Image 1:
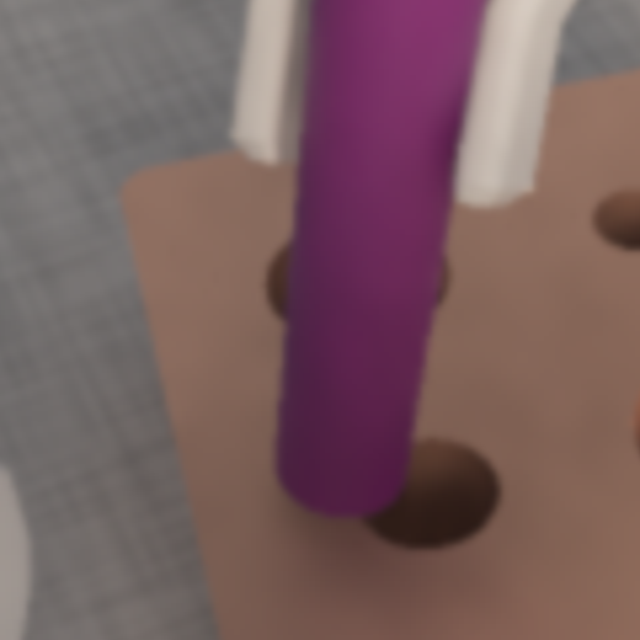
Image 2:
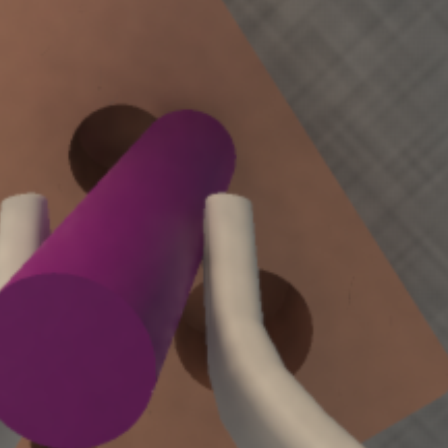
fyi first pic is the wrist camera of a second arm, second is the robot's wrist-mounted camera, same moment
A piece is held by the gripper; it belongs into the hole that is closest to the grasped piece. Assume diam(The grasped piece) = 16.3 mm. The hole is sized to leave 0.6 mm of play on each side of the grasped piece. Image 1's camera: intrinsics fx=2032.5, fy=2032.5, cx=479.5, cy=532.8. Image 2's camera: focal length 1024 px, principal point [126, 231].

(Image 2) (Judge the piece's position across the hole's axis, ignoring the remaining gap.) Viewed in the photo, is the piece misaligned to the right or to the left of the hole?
Right
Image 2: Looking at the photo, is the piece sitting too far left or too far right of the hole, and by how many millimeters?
Too far right, 11.1 mm
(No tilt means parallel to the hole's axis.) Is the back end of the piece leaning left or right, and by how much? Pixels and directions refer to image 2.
Left, 10°
